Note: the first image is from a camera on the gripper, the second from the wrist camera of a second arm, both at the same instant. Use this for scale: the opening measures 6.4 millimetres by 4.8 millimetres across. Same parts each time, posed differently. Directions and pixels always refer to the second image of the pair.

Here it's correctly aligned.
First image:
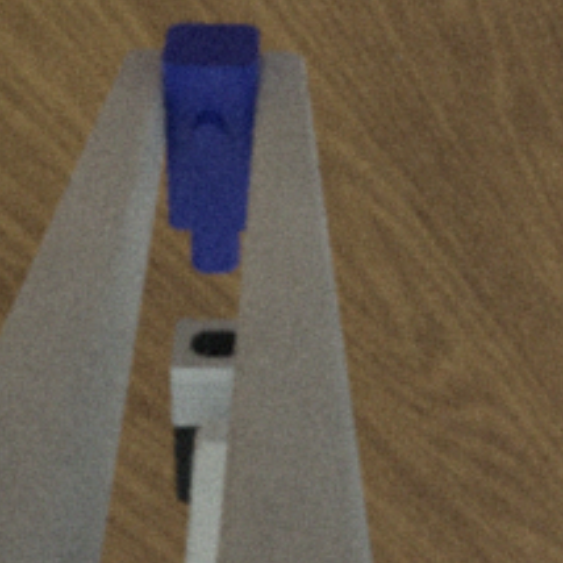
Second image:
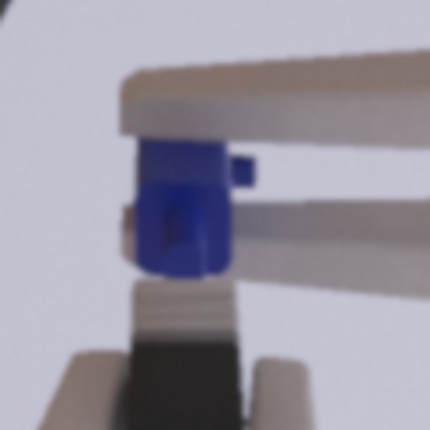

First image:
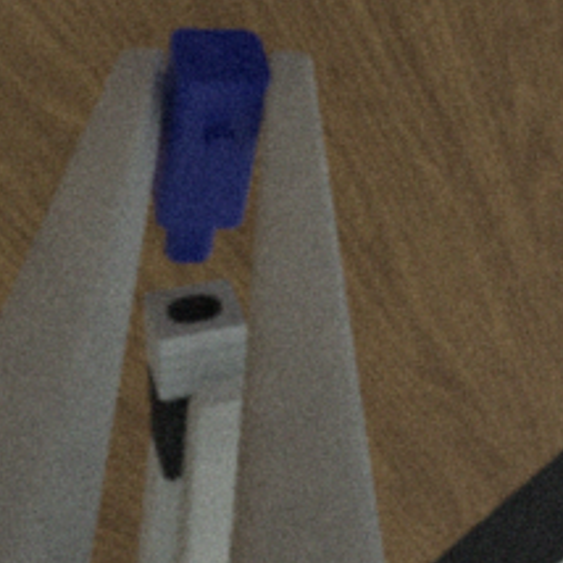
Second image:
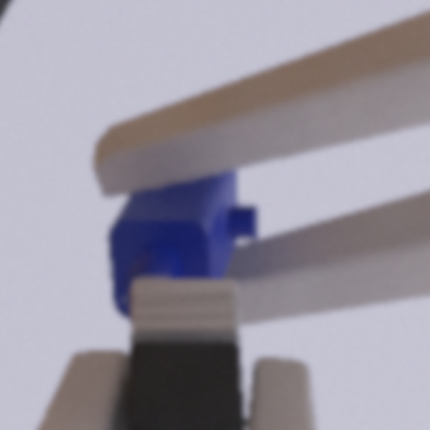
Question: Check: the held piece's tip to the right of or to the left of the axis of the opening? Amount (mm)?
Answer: 3.5 mm left
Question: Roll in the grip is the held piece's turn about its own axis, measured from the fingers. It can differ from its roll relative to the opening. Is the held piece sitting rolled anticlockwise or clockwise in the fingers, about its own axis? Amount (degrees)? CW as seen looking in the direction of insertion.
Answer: 12° anticlockwise
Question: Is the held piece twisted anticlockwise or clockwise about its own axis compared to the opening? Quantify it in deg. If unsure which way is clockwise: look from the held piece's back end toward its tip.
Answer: 4° clockwise

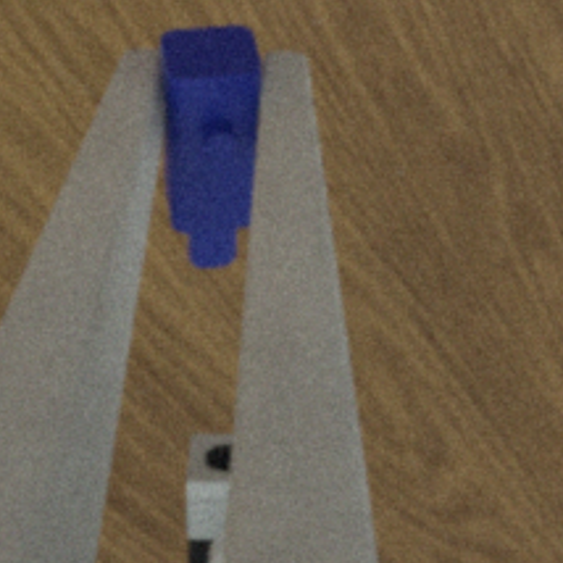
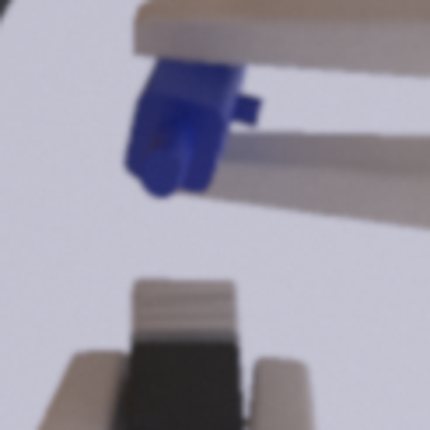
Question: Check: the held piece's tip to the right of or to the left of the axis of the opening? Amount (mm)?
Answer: 2.2 mm left
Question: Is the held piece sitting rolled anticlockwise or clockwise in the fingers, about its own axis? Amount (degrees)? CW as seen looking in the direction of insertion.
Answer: 12° anticlockwise
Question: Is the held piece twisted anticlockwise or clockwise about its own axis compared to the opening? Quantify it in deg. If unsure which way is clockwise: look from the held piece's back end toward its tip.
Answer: 12° anticlockwise
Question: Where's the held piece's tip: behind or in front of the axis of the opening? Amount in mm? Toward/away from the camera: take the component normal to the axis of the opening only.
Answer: 2.2 mm in front

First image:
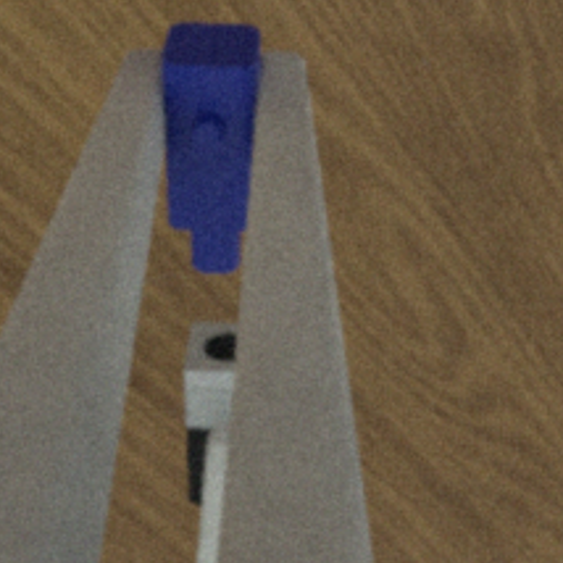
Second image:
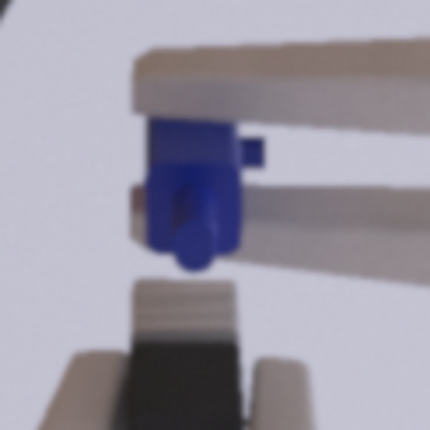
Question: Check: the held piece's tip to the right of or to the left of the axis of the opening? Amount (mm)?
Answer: 1.0 mm right
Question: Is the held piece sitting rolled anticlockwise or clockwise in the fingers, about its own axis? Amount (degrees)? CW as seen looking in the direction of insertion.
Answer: 2° clockwise
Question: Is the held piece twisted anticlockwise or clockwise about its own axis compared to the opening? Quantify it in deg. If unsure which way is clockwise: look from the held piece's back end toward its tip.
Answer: 0°
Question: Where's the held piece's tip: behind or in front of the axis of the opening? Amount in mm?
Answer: 1.5 mm in front

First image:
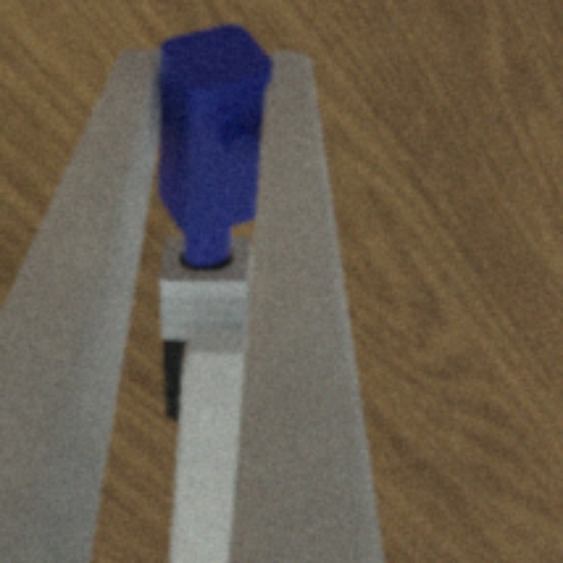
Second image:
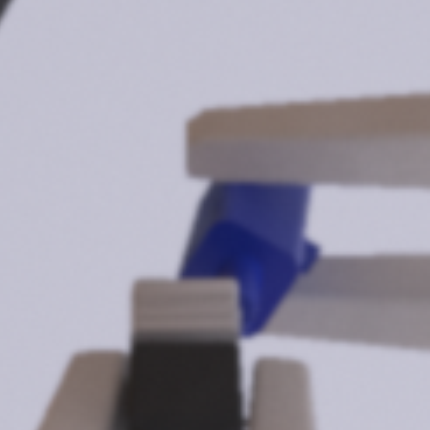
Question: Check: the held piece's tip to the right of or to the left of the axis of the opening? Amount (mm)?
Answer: 3.9 mm right
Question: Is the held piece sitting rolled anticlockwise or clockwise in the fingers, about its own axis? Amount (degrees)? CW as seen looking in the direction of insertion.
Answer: 29° anticlockwise
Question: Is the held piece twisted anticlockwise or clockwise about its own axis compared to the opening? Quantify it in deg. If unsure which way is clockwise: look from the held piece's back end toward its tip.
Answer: 29° anticlockwise
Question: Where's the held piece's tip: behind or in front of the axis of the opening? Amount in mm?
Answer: 0.6 mm behind

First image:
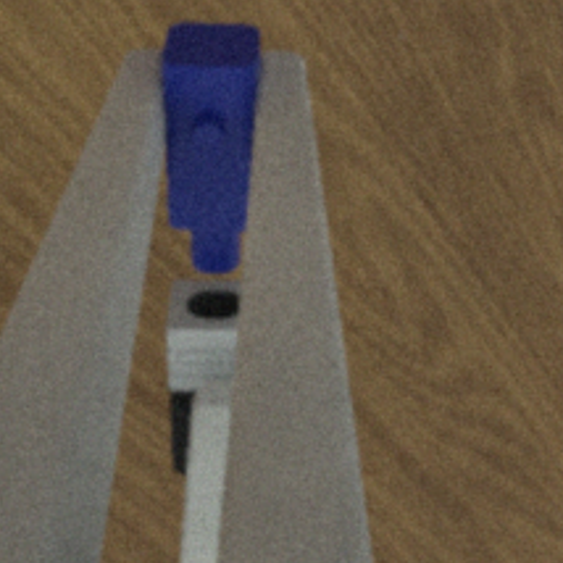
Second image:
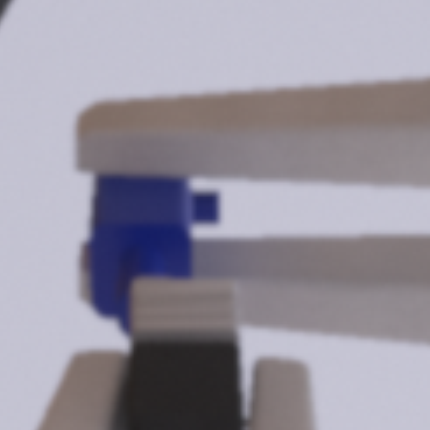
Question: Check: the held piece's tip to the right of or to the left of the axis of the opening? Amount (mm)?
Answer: 3.9 mm left
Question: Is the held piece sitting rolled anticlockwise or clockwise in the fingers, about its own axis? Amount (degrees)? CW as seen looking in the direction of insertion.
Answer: 1° clockwise
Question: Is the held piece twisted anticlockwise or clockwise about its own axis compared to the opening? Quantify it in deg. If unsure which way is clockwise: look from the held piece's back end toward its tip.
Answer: 1° clockwise
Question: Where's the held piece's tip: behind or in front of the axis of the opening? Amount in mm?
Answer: 0.1 mm in front
